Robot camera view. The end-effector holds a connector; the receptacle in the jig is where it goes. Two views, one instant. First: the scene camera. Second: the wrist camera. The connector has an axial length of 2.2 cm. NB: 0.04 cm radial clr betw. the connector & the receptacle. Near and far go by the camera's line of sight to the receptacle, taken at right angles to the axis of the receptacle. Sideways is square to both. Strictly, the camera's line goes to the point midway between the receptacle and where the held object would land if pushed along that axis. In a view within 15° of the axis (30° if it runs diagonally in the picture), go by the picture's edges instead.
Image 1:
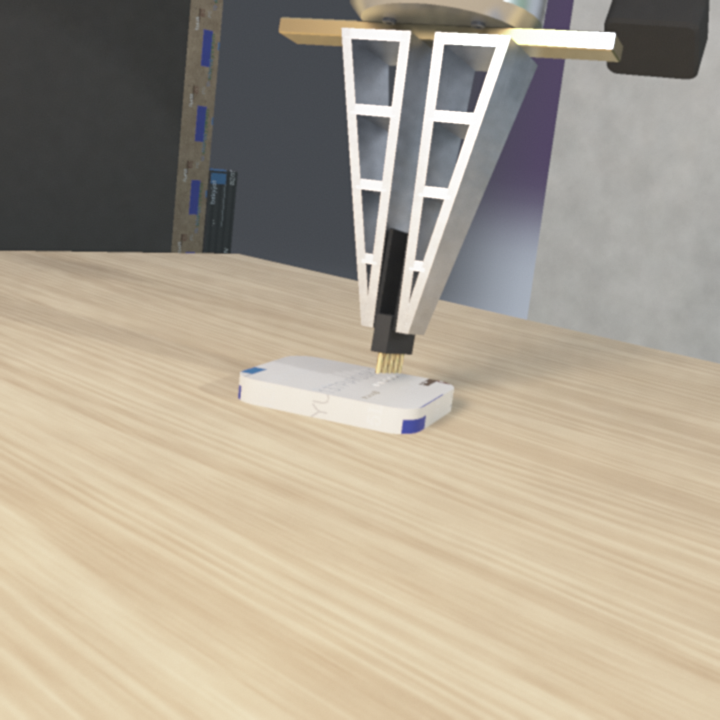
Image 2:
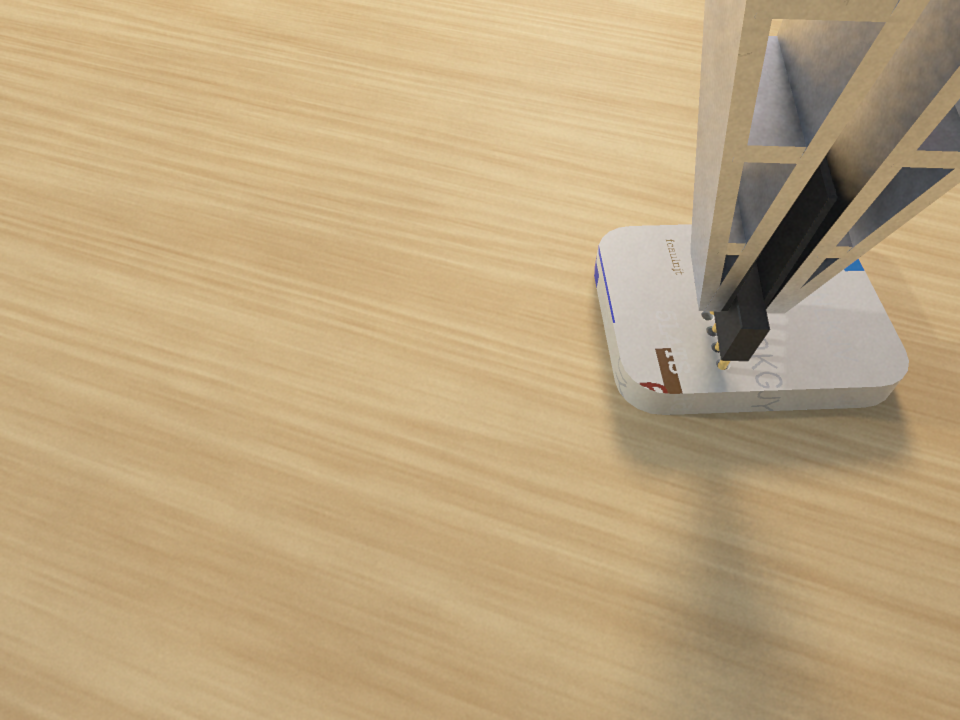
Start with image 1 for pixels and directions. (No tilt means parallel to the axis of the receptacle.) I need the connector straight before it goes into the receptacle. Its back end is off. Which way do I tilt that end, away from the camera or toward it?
Toward the camera.
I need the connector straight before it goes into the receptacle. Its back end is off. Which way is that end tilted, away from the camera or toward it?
Away from the camera.
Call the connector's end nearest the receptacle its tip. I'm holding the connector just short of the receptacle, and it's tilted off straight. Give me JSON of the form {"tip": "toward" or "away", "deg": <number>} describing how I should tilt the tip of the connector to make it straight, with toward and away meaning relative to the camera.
{"tip": "away", "deg": 8}
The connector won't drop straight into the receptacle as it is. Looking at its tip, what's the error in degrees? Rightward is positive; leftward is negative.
-3°
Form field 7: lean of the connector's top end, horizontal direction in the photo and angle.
Right, 3°
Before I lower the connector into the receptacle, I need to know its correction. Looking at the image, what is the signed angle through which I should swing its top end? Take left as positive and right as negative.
3°
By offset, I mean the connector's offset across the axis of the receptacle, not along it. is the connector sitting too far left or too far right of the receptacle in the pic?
too far right
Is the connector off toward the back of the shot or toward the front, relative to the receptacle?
Toward the back
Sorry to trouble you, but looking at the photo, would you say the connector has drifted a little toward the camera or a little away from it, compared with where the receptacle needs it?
away
